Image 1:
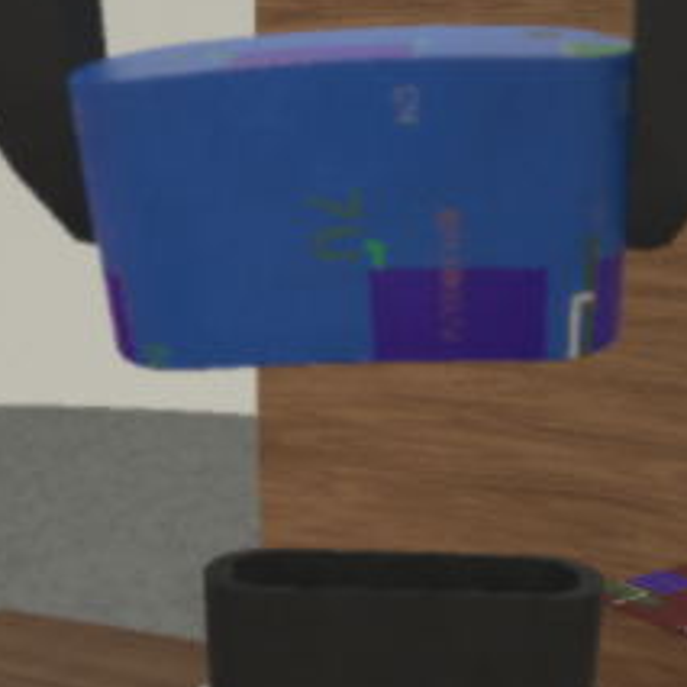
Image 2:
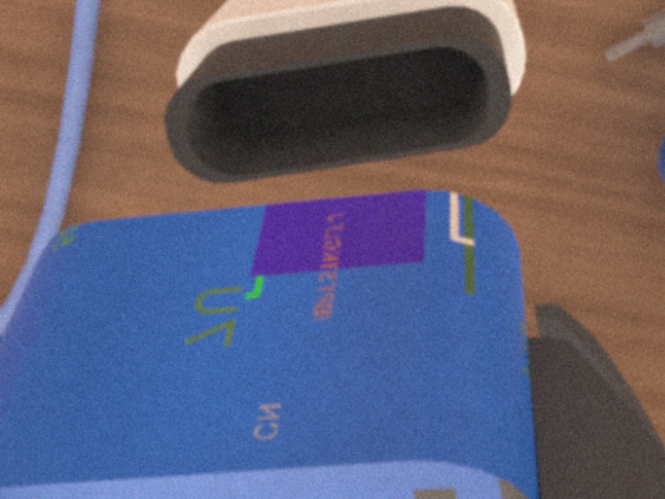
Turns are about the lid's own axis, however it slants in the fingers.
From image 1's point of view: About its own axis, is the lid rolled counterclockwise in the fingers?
yes
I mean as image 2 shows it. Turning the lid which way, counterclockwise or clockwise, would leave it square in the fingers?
clockwise
